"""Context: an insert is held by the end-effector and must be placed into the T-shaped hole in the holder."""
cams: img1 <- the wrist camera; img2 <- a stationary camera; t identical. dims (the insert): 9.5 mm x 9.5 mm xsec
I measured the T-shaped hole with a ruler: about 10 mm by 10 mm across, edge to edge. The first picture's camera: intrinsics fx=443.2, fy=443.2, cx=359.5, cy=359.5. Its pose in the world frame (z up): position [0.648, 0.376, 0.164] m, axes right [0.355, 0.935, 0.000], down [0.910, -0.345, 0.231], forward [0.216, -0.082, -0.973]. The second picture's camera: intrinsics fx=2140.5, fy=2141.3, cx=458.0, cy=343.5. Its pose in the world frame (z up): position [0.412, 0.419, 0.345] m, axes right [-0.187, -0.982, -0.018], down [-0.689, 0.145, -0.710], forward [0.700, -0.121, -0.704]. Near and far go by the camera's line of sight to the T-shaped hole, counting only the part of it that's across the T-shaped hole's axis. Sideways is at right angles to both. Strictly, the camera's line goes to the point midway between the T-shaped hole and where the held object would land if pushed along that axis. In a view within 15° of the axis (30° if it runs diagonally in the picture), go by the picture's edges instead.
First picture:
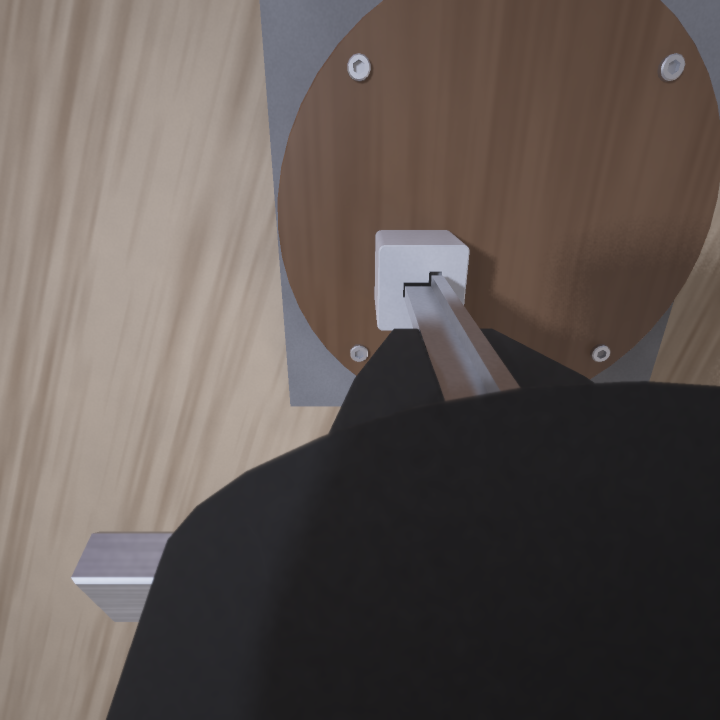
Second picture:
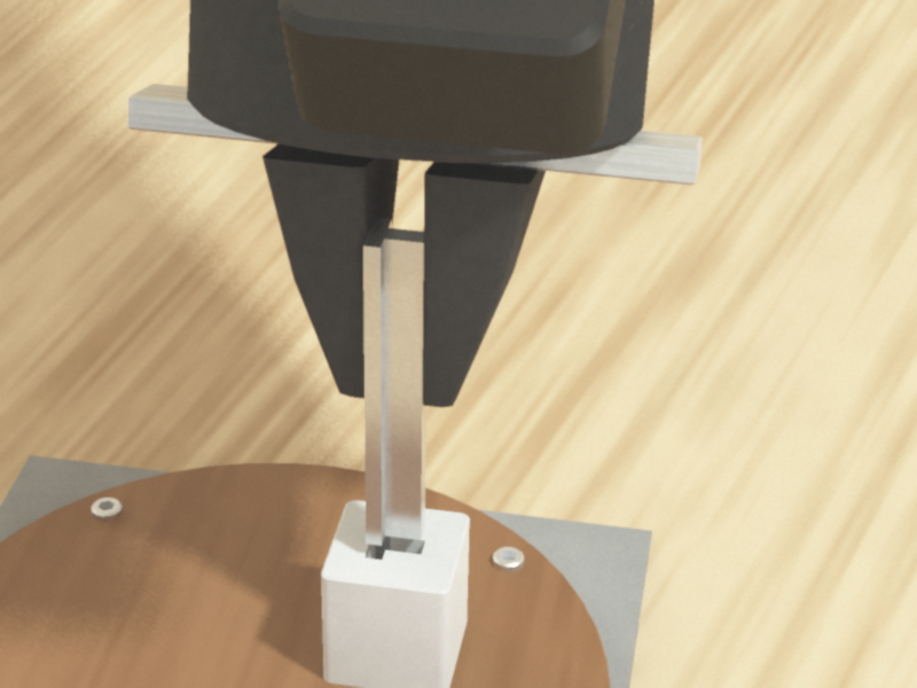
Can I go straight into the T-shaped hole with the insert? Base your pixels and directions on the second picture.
Yes. It's lined up and straight, so guide it straight in.
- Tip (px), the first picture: [423, 293]
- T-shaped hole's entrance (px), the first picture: [421, 290]
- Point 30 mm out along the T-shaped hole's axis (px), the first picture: [440, 330]
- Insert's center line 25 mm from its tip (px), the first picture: [438, 327]
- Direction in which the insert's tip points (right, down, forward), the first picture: [0.00, -0.42, 0.91]
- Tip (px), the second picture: [397, 530]
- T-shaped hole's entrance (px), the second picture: [396, 544]
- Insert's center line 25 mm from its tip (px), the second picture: [397, 418]
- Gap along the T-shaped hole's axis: 3.1 mm
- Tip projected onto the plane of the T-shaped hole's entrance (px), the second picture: [397, 544]
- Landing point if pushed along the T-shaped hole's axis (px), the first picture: [421, 290]

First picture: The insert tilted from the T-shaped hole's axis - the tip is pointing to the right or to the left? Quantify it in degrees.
0°
